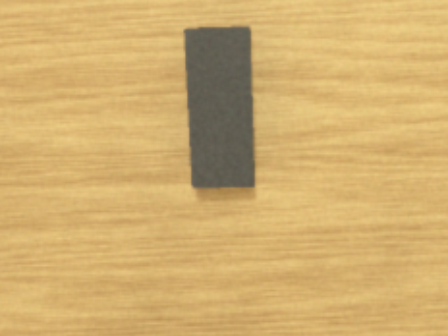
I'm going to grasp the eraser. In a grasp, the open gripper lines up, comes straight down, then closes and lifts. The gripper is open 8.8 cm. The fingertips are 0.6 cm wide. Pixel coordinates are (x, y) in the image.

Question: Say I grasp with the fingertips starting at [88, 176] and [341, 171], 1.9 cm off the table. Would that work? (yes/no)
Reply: no
